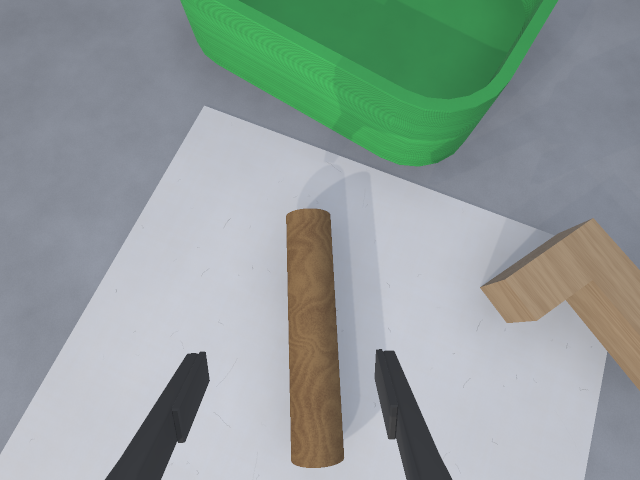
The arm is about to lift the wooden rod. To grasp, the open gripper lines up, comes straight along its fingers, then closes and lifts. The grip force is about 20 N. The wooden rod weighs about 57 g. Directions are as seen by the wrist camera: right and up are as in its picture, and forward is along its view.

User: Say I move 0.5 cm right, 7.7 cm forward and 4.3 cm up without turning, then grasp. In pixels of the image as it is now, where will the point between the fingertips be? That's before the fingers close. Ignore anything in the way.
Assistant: (310, 247)

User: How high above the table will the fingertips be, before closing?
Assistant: 3.0 cm

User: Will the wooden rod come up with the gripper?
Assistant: No.
